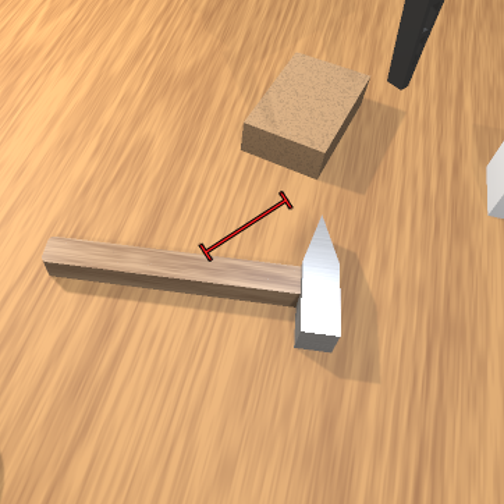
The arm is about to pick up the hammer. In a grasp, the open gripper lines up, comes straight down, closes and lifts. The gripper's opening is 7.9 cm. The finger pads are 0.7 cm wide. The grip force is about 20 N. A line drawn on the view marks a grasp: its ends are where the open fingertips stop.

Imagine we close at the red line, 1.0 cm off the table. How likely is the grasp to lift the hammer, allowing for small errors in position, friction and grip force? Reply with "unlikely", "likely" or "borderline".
unlikely
